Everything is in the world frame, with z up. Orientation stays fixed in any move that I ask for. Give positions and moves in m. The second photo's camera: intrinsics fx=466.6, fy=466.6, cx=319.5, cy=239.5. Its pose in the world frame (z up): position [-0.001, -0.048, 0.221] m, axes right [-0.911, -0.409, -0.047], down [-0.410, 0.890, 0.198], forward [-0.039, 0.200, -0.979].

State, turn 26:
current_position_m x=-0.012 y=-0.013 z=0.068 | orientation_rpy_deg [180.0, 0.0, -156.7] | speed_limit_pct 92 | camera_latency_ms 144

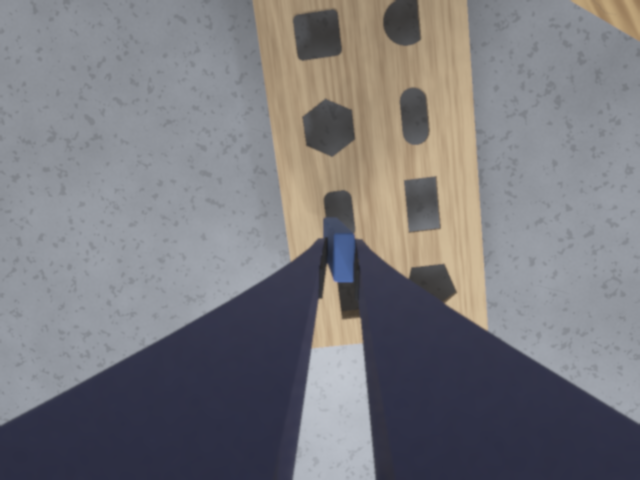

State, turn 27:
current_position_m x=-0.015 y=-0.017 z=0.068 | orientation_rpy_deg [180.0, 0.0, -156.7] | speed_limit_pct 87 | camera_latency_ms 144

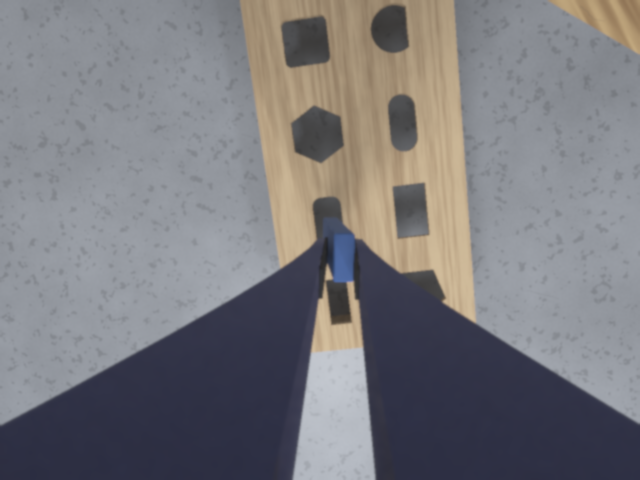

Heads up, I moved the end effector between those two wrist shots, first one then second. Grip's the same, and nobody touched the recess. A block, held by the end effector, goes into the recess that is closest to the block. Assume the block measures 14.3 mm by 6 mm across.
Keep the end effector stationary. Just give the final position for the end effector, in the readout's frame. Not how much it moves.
x=-0.015 y=-0.017 z=0.068
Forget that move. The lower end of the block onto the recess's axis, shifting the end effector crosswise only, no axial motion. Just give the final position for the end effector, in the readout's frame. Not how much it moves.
x=-0.012 y=-0.021 z=0.068
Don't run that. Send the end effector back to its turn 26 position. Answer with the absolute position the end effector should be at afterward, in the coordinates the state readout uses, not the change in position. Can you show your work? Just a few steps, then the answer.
Now at x=-0.015 y=-0.017 z=0.068
Move by x=0.003 y=0.004 z=0.000
x: -0.015 + 0.003 = -0.012
y: -0.017 + 0.004 = -0.013
z: 0.068 + 0.000 = 0.068
Final answer: x=-0.012 y=-0.013 z=0.068
